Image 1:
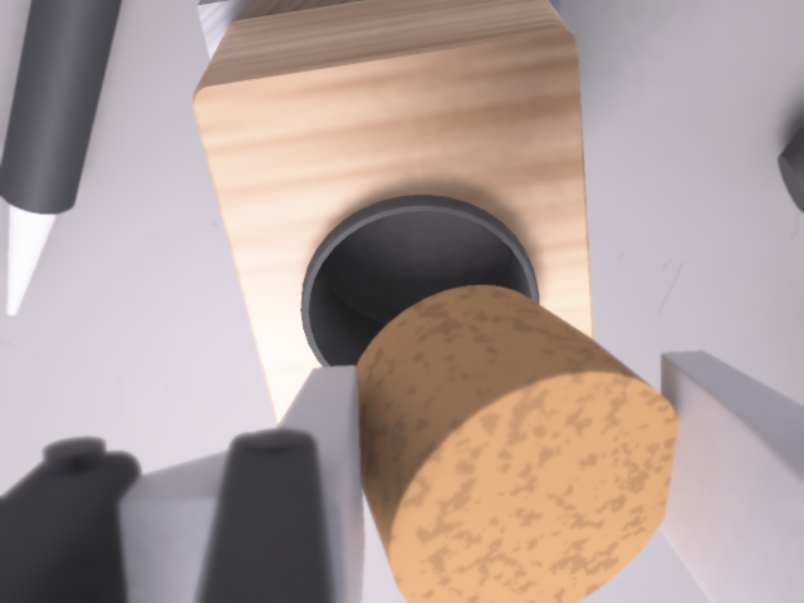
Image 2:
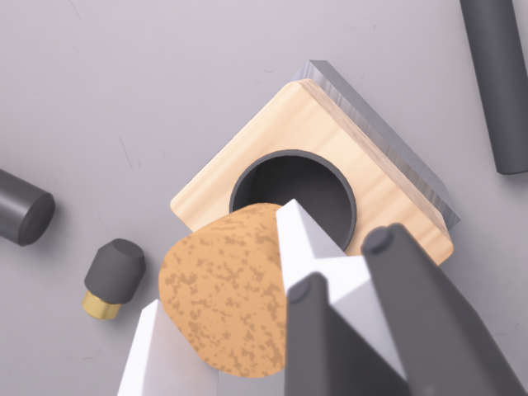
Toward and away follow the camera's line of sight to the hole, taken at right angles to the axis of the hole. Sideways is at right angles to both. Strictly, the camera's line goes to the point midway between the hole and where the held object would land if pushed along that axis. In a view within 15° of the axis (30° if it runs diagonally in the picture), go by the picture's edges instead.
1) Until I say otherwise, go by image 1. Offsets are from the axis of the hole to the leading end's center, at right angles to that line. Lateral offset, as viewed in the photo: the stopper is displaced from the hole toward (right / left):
Right
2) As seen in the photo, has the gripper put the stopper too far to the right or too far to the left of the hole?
It has put it too far to the right.
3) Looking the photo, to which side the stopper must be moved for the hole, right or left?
Left
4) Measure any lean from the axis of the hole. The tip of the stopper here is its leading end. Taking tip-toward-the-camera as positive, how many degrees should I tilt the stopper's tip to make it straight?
-3.5 degrees
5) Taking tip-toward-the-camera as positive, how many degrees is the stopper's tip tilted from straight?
3.5 degrees
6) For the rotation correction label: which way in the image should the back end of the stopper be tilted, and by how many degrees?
Left, 18.6°
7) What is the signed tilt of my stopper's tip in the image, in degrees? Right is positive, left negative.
-18.6°
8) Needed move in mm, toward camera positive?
-3 mm
